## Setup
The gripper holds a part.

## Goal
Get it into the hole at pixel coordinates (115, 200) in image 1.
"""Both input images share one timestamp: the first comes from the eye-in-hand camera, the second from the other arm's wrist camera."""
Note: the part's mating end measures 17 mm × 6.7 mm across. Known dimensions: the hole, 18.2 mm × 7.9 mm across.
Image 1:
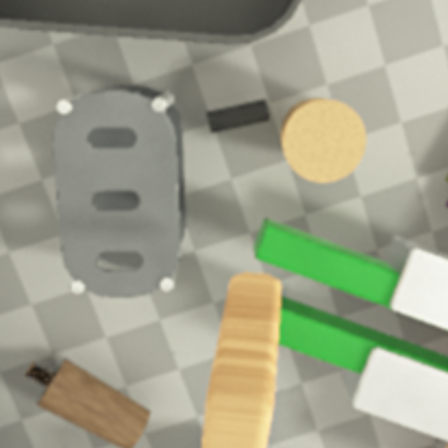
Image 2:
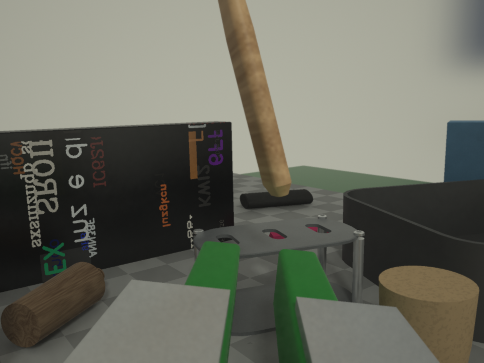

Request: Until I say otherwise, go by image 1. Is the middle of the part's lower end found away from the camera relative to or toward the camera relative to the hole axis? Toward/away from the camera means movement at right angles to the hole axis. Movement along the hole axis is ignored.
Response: away
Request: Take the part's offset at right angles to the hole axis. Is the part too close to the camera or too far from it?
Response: Too far
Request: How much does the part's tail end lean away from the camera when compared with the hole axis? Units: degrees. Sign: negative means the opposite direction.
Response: 13
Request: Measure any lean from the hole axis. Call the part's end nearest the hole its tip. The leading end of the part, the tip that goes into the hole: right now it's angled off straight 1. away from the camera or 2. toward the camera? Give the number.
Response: 2
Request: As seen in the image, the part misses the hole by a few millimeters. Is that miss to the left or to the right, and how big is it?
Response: To the right, 54 mm
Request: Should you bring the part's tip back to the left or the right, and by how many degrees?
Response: The left, 4°
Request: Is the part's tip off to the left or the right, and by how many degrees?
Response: The right, 4°
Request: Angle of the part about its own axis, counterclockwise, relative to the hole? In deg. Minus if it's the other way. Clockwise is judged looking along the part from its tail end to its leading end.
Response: -4
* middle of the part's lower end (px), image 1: [256, 278]
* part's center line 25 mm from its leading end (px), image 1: [250, 324]
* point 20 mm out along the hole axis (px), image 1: [105, 214]
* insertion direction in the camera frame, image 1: [-0.03, -0.19, 0.98]
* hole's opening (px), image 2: [274, 233]
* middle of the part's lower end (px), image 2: [279, 194]
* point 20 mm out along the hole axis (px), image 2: [274, 192]
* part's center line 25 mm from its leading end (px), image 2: [261, 124]
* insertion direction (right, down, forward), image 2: [0.02, 0.98, 0.18]
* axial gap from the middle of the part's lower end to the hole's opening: 30 mm
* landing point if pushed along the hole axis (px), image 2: [280, 277]
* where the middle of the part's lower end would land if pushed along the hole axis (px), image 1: [252, 249]
